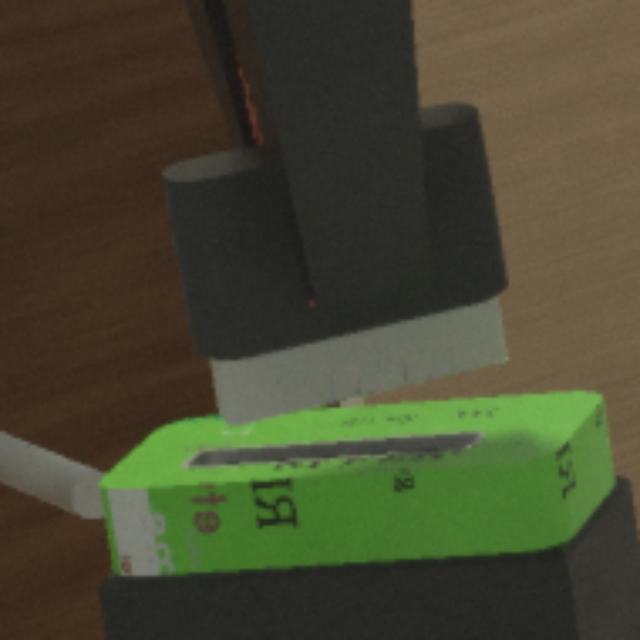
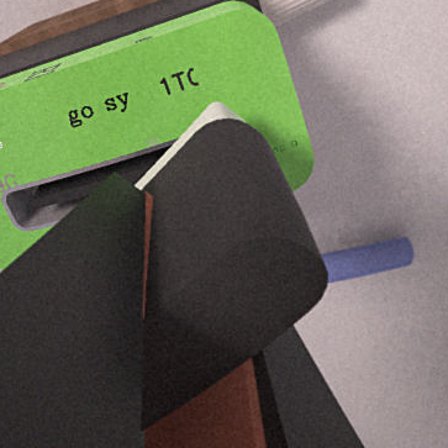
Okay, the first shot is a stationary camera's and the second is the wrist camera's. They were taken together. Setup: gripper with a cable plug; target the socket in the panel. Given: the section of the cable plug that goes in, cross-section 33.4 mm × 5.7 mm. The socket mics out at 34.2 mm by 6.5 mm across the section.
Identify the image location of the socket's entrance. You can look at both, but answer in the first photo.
(333, 450)
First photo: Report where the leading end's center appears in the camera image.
(365, 388)
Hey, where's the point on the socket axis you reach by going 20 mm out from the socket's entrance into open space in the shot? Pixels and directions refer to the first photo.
(307, 284)
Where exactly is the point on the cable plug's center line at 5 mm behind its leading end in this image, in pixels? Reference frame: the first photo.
(357, 347)
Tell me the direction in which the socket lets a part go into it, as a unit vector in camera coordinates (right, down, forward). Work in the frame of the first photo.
[0.11, 0.96, 0.25]
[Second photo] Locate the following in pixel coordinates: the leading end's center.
(147, 201)
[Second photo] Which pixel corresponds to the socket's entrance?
(114, 184)
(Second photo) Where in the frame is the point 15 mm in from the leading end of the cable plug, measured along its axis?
(145, 274)
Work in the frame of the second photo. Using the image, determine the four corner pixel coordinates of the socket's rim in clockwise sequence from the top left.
(2, 194), (220, 128), (233, 167), (20, 229)
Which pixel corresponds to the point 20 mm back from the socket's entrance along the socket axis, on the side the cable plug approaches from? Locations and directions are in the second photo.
(97, 262)
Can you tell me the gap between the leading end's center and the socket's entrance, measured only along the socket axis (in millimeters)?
7.3 mm
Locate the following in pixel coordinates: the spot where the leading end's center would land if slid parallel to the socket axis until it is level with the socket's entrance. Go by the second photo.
(148, 177)
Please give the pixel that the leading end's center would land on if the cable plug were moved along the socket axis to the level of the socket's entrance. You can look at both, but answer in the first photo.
(374, 448)
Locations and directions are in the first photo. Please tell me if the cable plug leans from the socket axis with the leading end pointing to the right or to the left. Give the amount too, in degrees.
right, 1°
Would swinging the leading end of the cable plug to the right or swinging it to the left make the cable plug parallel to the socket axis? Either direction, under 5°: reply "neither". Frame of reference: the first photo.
neither
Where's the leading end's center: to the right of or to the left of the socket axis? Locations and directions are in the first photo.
right
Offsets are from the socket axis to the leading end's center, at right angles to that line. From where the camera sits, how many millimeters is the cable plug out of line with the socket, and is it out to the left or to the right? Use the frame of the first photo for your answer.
4.7 mm, to the right
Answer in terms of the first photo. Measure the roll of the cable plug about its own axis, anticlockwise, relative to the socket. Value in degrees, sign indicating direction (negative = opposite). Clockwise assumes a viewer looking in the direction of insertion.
31
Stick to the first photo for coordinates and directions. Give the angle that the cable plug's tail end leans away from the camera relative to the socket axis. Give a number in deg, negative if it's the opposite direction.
-4
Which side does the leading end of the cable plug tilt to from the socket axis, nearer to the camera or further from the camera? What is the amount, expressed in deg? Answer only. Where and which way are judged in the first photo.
further, 4°
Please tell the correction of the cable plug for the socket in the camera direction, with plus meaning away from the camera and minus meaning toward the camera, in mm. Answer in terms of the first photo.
+2.2 mm
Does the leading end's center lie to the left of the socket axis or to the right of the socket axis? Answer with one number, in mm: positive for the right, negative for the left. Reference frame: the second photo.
4.8
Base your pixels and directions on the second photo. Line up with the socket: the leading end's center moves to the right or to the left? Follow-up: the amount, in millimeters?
left, 4.8 mm
